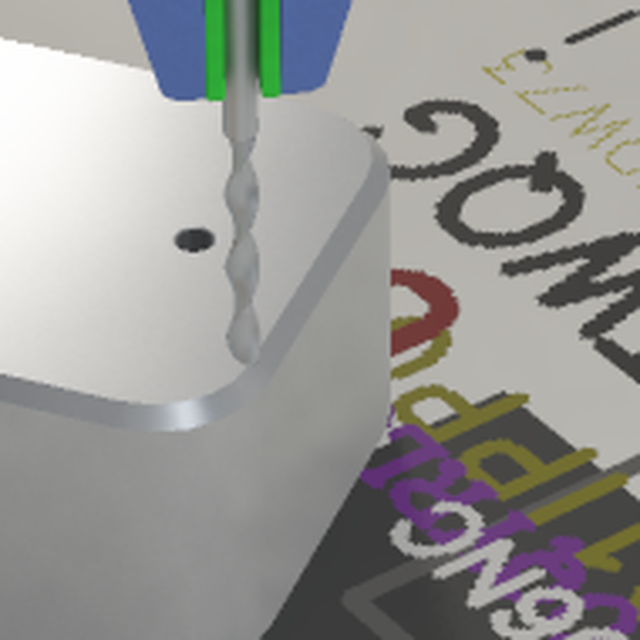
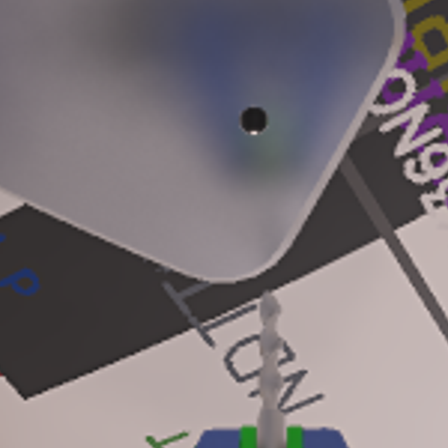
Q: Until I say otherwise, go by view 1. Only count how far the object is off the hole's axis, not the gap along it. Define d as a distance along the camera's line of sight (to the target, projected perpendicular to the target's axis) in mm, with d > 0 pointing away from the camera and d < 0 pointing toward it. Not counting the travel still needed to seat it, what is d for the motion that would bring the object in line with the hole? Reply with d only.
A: 26.9
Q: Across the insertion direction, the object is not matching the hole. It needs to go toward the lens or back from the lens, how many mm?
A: Back from the lens, 26.9 mm.
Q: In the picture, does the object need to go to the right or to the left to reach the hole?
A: It needs to go to the left.
